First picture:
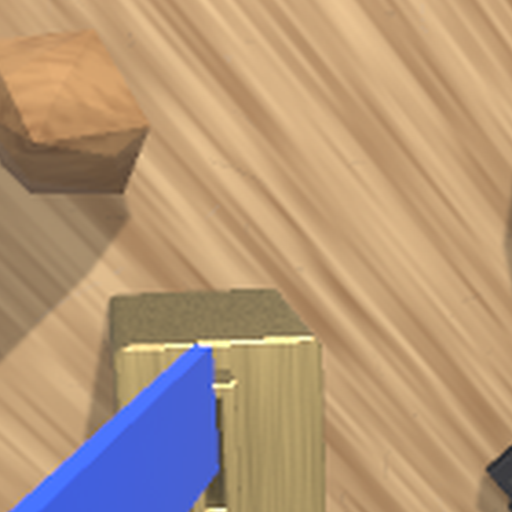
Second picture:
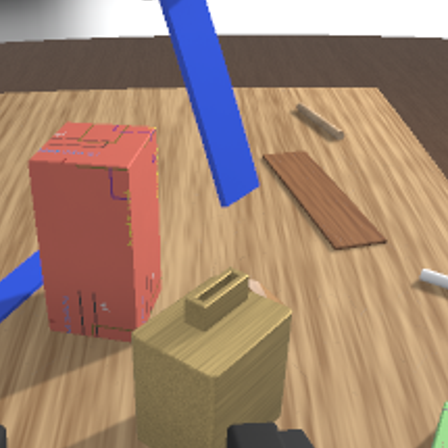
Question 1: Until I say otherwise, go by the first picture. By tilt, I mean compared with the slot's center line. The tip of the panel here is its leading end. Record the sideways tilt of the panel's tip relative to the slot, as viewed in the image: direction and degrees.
Right, 19°

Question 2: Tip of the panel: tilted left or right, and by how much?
Right by 19°

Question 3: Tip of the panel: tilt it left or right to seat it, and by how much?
Left by 19°

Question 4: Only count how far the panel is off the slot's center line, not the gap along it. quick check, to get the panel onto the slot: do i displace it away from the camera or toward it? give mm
away from the camera, 16.8 mm
